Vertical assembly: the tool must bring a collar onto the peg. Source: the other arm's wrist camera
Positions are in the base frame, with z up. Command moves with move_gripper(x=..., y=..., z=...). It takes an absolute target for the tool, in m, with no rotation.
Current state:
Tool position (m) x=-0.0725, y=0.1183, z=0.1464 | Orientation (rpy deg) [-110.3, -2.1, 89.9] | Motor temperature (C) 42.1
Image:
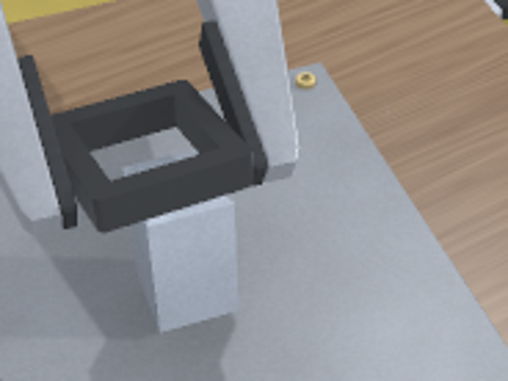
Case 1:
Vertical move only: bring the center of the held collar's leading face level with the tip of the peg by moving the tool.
move_gripper(x=-0.0725, y=0.1183, z=0.1405)
